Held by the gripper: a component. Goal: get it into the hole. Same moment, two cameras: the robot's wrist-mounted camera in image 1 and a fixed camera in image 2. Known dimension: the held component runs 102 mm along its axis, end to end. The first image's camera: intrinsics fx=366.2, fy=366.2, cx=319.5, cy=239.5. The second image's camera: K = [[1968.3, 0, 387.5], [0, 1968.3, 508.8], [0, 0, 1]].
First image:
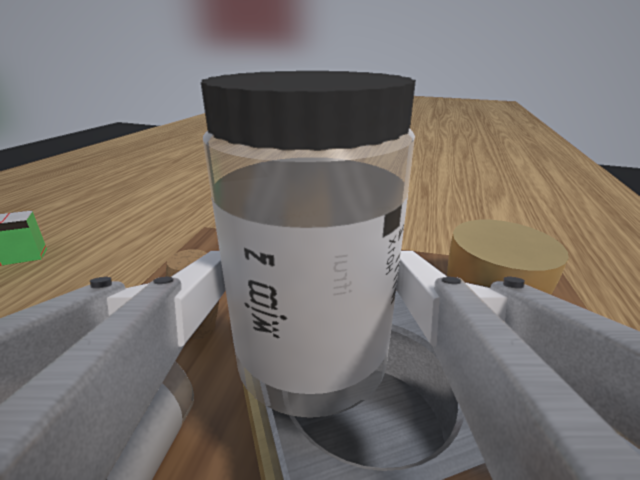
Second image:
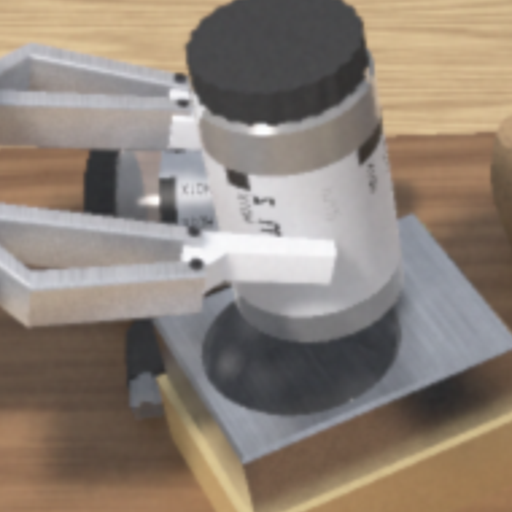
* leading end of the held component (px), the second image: (320, 287)
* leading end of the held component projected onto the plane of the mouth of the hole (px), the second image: (321, 294)
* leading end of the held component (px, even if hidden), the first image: (312, 354)
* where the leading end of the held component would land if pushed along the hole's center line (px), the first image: (312, 359)
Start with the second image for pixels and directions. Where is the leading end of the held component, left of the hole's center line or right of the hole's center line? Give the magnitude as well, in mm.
right, 10 mm
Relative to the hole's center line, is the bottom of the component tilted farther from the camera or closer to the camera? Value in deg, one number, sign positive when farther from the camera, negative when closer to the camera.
-1
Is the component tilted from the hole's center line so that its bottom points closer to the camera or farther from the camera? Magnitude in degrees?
closer, 1 degree
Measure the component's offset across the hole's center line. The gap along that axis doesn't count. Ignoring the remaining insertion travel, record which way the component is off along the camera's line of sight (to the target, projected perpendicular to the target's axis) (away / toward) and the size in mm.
Away, 22 mm
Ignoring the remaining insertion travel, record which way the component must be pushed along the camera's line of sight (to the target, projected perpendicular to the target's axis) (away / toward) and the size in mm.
Toward, 22 mm
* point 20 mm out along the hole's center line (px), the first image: (375, 340)
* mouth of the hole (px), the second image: (301, 343)
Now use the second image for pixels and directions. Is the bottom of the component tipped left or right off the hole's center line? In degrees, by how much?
0 degrees
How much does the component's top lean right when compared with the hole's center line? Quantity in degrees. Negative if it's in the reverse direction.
0
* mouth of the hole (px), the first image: (371, 379)
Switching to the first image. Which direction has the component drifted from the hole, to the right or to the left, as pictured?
It has drifted to the left.
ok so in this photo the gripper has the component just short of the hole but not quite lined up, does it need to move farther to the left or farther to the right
farther to the right
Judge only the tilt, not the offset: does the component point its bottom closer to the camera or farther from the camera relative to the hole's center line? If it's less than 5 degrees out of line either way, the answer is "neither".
neither
